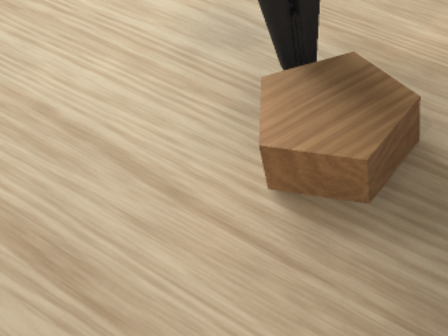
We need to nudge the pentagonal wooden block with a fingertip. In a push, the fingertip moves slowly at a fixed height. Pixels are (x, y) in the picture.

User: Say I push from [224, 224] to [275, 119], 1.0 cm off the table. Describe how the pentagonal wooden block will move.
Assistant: It slides, and turns clockwise by about 35° (seen from above).
